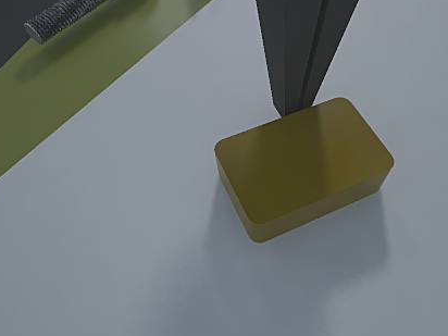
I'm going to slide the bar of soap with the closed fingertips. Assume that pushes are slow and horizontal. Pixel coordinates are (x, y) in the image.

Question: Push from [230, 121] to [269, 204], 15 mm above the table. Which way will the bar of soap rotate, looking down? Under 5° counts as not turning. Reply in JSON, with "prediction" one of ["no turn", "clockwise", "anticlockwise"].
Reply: {"prediction": "anticlockwise"}
